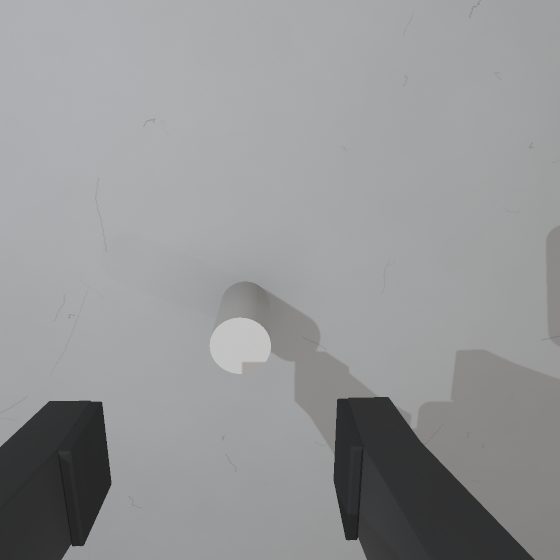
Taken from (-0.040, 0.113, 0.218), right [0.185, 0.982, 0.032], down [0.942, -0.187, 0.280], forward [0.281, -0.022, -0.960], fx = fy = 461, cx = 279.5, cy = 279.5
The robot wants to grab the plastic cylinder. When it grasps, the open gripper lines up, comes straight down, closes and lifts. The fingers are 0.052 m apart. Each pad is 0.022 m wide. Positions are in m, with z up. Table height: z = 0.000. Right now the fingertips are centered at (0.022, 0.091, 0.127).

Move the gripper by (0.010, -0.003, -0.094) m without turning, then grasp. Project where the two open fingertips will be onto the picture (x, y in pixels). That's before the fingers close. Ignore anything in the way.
(179, 328) and (300, 327)

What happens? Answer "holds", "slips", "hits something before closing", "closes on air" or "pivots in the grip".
holds
